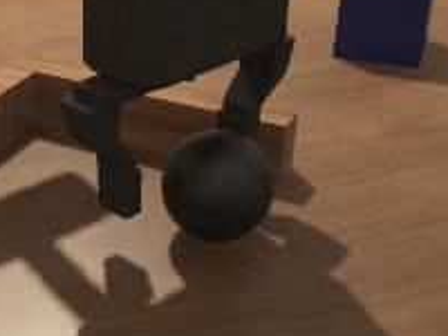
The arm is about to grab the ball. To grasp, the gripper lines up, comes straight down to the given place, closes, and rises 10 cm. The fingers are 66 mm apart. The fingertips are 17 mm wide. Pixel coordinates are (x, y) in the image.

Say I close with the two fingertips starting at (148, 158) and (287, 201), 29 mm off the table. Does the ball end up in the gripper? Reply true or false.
true
